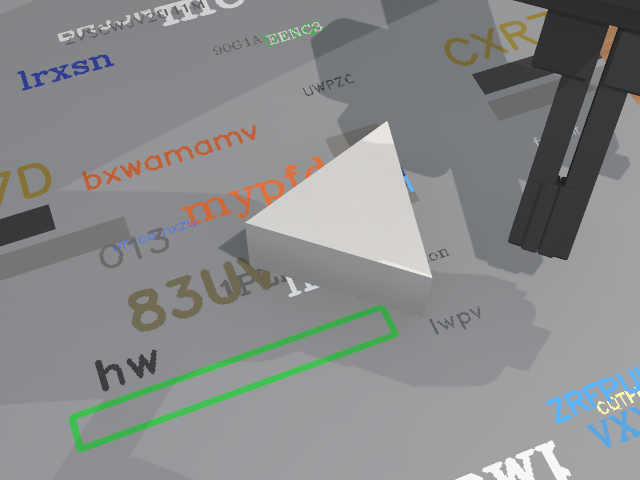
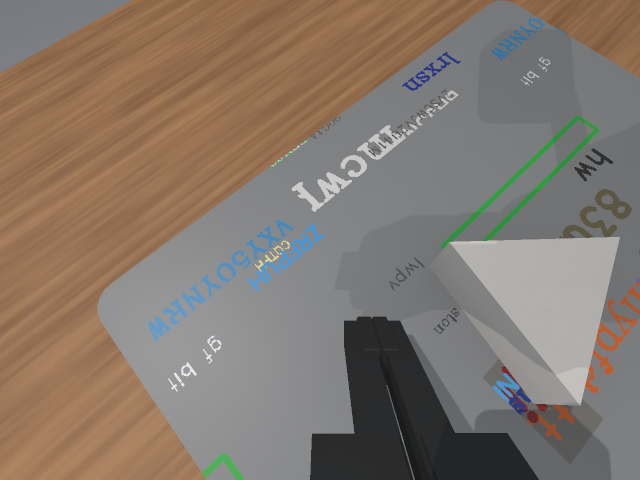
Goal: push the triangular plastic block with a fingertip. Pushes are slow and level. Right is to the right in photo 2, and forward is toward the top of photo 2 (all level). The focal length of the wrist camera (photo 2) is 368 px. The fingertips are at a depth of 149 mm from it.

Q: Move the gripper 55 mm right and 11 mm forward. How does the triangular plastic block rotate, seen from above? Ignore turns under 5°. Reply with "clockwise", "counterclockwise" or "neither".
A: neither
